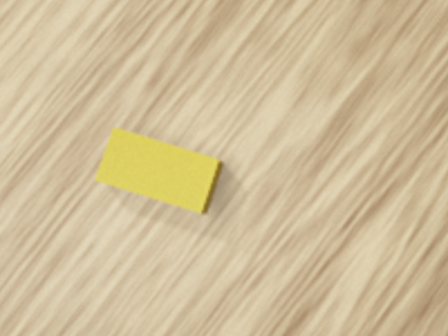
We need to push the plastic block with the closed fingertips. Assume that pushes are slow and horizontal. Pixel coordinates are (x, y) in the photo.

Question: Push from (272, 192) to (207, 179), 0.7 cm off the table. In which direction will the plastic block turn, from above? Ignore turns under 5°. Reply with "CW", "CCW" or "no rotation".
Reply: no rotation
